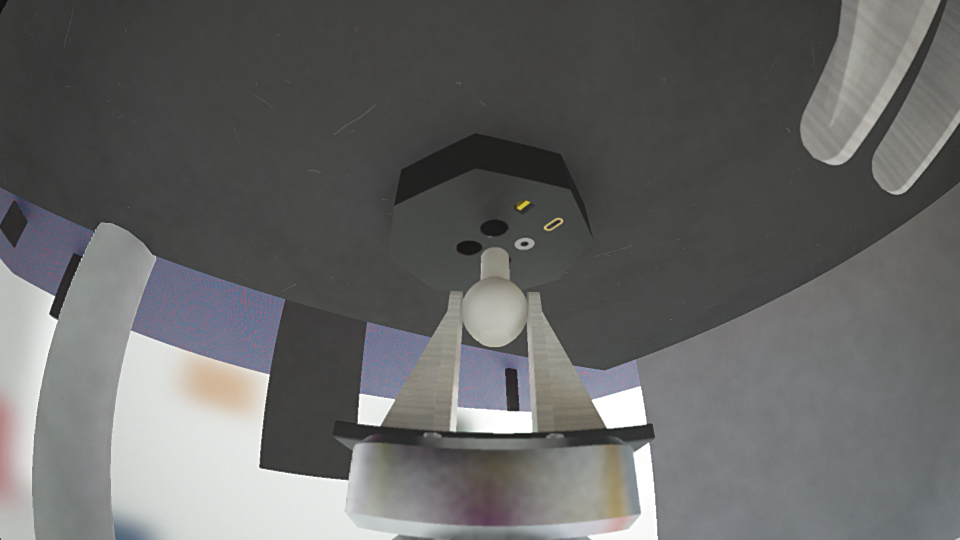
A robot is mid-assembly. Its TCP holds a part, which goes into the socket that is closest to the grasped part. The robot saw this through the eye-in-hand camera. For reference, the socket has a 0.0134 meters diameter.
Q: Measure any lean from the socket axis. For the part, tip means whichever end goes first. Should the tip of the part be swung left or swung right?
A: It should be swung left.

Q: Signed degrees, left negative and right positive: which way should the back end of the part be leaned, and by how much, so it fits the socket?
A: +2°

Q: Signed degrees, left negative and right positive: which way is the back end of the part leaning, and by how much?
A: -2°

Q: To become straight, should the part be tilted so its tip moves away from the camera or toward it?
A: It should be tilted so its tip moves toward the camera.

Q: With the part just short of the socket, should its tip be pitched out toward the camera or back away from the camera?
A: Out toward the camera

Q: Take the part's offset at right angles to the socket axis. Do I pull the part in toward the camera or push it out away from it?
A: Pull it in toward the camera, 6 mm.

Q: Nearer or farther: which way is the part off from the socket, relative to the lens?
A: Farther

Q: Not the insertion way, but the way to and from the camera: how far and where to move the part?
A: 6 mm closer to the camera
